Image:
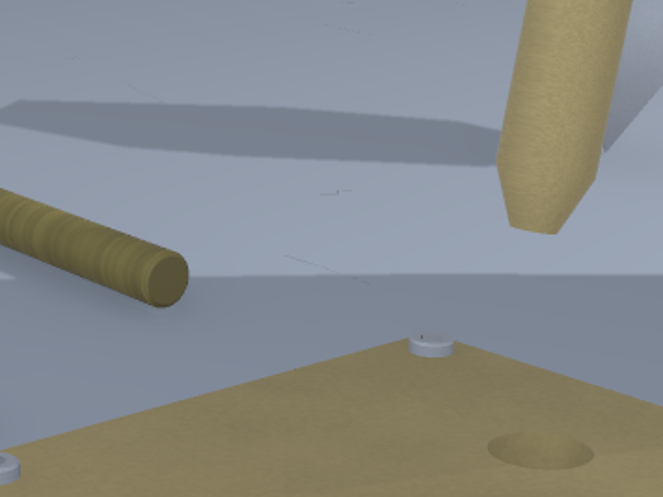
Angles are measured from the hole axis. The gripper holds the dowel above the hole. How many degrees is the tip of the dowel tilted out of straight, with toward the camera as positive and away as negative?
+9°
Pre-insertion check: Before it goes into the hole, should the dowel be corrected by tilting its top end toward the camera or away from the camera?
Its top end should be tilted 9° toward the camera.
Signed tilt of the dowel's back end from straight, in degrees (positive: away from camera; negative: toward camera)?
+9°
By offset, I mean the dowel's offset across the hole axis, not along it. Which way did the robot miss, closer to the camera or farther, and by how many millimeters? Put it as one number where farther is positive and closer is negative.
+2 mm
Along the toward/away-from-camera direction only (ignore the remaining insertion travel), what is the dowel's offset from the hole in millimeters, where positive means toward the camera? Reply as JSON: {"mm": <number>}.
{"mm": -2}
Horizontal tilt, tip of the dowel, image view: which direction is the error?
Left
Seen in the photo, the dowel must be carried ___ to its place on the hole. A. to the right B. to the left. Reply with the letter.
A
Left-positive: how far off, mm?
3 mm
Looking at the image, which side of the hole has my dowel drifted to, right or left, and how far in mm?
Left, 3 mm
